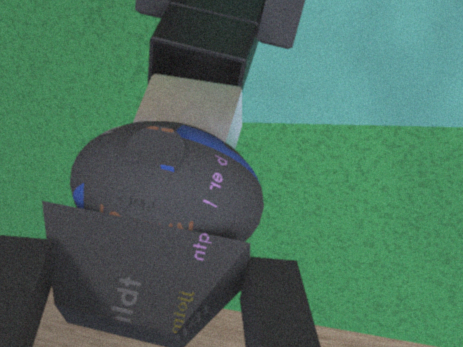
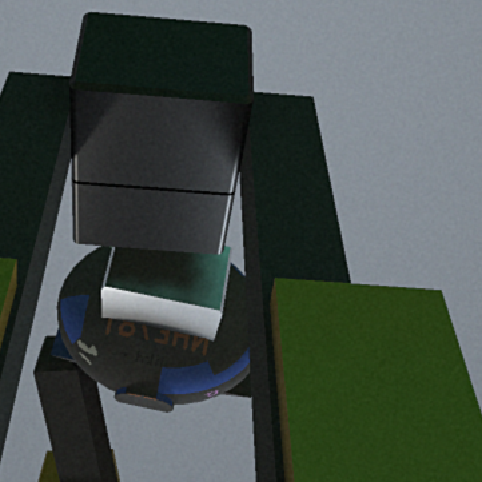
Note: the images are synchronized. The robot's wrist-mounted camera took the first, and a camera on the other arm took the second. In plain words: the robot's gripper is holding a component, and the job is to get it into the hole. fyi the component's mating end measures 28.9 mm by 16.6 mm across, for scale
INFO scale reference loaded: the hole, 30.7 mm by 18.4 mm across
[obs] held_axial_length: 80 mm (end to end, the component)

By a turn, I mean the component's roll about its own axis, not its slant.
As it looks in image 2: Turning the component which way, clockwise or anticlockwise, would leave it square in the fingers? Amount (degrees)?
anticlockwise, 10.4°
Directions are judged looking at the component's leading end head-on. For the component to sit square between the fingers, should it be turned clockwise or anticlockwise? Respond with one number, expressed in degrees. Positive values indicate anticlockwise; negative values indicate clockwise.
10.4
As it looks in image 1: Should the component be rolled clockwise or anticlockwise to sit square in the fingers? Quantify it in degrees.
clockwise, 10.4°
